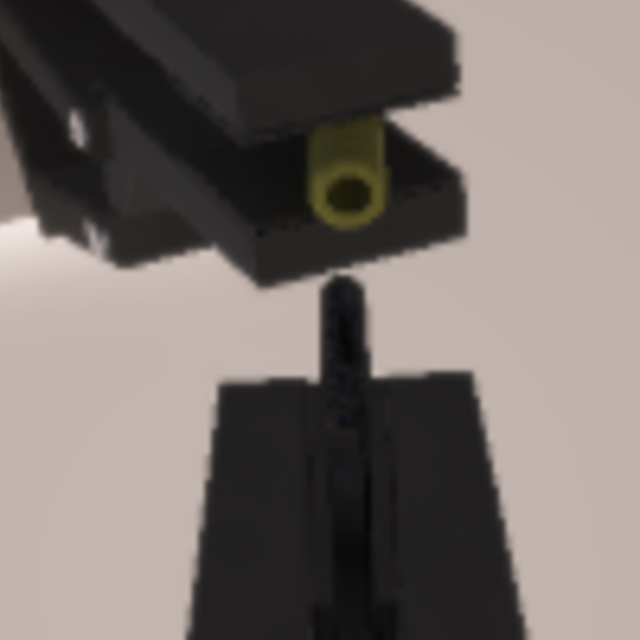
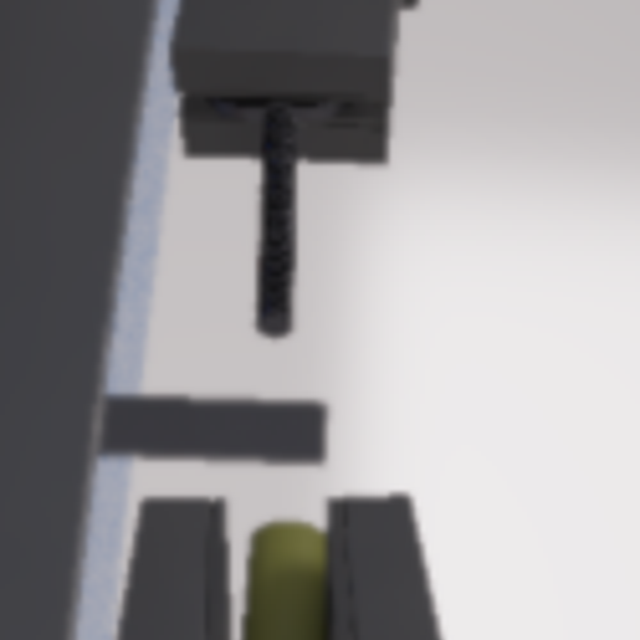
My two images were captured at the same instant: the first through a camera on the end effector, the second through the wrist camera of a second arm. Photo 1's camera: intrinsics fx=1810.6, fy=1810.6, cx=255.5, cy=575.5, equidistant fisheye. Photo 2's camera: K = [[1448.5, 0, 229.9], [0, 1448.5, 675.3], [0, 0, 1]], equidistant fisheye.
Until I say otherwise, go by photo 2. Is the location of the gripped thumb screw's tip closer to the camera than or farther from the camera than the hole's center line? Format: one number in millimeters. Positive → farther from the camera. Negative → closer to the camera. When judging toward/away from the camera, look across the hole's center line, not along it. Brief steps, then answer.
Photo 2: tip at [274, 328], hole at [290, 537]
Photo 1: tip at [342, 293], hole at [349, 195]
Let g be the gap along the axis, d the offset away from photo 2's camera, and s the offset to the right in photo 2
s ≈ -3.0 mm
In photo 2 it looks 20.0 mm out along the axis: 0.88 g - 0.48 d - 0.01 s = 20.0
In photo 1 it looks -1.0 mm across the axis (right is positive): 1.0 d + 0.07 s = -1.0
Solving: g = 22.3 mm, d = -0.8 mm
Answer: -0.8
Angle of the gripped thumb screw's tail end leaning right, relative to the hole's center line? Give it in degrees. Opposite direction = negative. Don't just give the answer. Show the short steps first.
Tip at [274, 328]
30 mm back along its center line: [280, 111]
If it were straight, that would be at [292, 111]
The difference has a component of 11.7 px left
At about 9.27 px/mm, that's 11.7 / 9.27 = 1.3 mm
Its tail end leans asin(1.3 / 30) = 2° that way, so its tip points right
Answer: -2
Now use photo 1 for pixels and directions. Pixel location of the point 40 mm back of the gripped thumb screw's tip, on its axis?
[354, 593]
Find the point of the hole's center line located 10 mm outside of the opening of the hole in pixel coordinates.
[352, 248]
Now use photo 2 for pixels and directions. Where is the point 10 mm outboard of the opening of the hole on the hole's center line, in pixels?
[297, 442]
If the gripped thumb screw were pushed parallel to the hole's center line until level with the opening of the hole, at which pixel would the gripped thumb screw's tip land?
[257, 530]
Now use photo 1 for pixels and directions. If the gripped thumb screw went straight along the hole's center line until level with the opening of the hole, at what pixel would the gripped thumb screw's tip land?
[336, 169]
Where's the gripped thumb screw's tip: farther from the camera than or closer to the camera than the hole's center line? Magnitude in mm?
closer, 3.0 mm
